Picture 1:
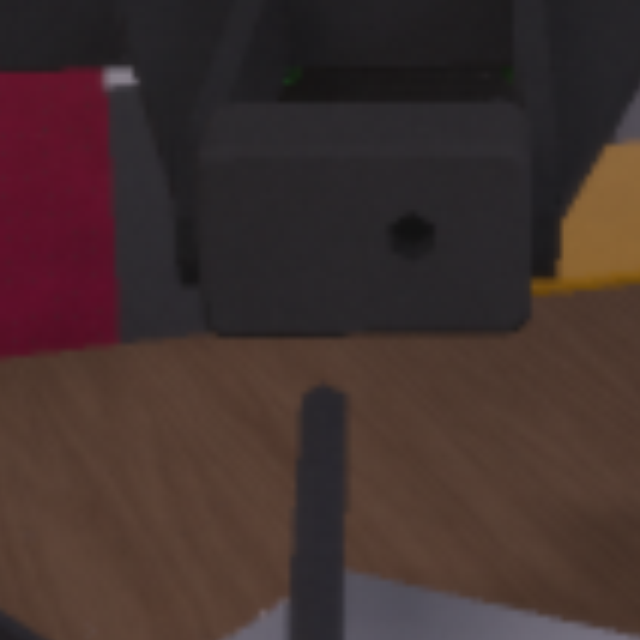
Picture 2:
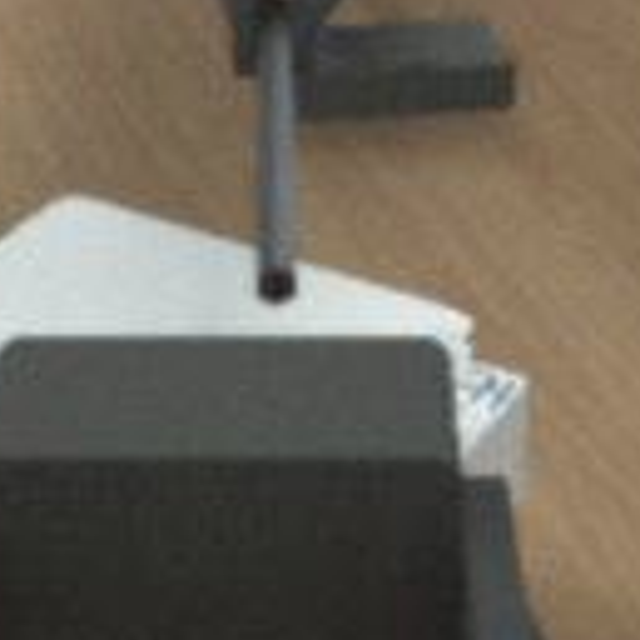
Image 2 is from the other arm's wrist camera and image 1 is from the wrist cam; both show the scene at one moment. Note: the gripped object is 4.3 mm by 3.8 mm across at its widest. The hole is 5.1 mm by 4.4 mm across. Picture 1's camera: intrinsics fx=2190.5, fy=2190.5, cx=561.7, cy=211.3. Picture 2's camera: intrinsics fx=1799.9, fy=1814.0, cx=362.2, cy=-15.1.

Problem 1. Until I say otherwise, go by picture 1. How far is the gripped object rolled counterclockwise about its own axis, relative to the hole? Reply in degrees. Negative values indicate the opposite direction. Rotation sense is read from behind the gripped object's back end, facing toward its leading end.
0
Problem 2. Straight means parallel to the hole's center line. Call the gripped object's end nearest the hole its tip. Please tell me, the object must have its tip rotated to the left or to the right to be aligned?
To the right.
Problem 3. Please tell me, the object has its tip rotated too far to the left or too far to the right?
Too far to the left.
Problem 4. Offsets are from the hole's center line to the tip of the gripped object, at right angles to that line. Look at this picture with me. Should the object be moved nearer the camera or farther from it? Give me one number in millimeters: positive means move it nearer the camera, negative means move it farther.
+5 mm
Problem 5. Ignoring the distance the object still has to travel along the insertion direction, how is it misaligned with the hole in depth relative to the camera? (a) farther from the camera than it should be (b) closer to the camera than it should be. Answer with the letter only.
a
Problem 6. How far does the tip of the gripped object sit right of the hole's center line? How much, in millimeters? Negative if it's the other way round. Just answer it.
-6
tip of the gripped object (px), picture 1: [324, 405]
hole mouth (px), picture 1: [411, 237]
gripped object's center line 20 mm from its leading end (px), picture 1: [320, 514]
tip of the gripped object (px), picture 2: [275, 287]
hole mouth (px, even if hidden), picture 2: [162, 440]
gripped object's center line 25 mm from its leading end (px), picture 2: [275, 173]
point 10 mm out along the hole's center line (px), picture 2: [176, 368]
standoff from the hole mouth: 31 mm
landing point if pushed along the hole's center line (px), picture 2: [256, 492]
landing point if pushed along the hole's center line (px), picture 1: [344, 279]
